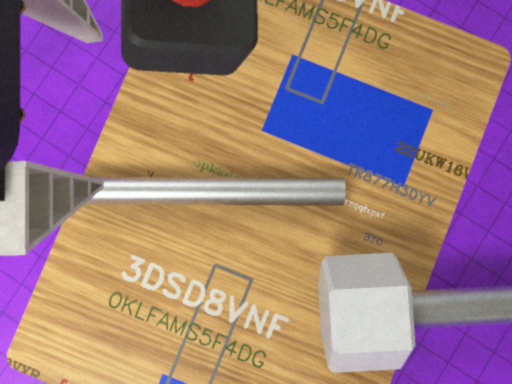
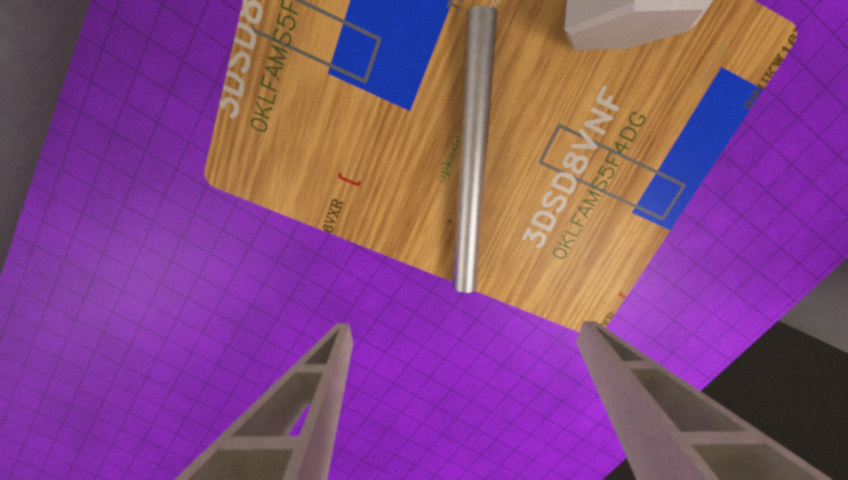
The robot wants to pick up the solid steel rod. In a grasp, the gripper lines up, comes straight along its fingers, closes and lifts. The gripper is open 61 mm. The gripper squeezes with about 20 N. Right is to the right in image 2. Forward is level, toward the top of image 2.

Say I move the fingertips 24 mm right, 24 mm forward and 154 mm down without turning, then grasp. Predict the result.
It's held firmly, and lifts cleanly.

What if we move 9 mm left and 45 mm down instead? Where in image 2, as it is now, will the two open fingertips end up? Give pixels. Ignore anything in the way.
[353, 270] and [502, 269]
